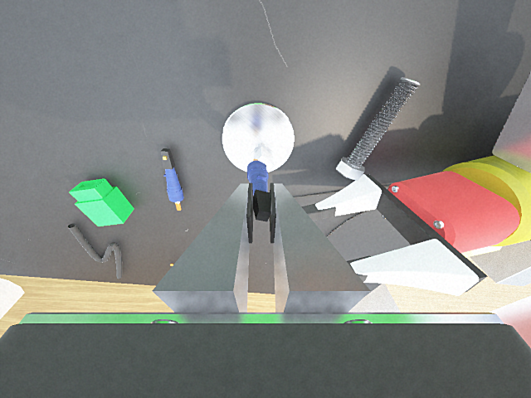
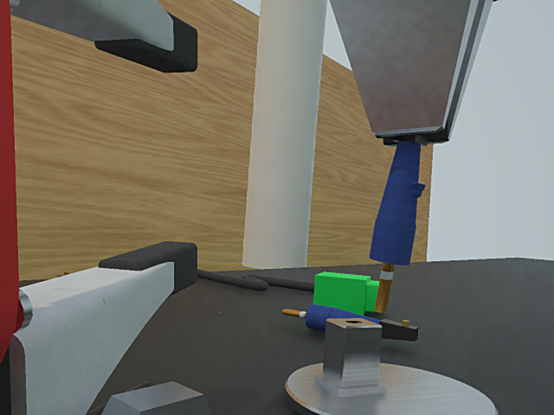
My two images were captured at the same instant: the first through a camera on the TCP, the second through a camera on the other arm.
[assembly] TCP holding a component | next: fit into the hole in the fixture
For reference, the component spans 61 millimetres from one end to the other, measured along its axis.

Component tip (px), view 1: x=255, y=160
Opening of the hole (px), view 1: x=263, y=165
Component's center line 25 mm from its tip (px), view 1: x=257, y=176
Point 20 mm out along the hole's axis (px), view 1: x=265, y=181
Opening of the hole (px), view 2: x=353, y=321
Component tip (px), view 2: x=380, y=311
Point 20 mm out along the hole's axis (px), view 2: x=358, y=247
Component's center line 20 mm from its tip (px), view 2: x=392, y=239
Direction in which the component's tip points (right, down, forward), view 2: [-0.16, 0.99, 0.05]
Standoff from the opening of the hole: 3 mm
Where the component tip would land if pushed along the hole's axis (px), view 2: x=379, y=321
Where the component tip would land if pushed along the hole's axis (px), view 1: x=255, y=158
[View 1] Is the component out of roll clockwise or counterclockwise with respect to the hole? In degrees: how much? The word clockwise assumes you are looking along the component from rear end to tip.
Can't tell exactly from this view: probably between 13° counterclockwise and 53° counterclockwise. I'd look again from closer, or from another side.
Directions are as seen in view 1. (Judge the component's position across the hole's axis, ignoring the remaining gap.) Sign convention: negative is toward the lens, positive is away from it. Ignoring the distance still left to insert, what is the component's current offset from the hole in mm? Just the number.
-6
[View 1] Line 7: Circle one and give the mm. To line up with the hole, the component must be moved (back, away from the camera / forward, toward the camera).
Back, away from the camera, 6 mm
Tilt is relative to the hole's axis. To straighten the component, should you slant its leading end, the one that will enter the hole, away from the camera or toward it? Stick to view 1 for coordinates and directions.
toward
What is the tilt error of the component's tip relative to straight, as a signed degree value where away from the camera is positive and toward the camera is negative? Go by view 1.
+7°
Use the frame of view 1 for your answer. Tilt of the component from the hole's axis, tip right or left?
Left
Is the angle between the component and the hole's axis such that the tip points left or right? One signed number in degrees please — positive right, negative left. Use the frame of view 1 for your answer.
-3
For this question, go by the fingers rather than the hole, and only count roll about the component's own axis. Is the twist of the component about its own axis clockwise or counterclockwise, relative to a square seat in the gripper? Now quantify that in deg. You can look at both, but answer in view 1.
Unclear from this view: somewhere between 33° clockwise and 7° counterclockwise. I'd look again from closer, or from another side.
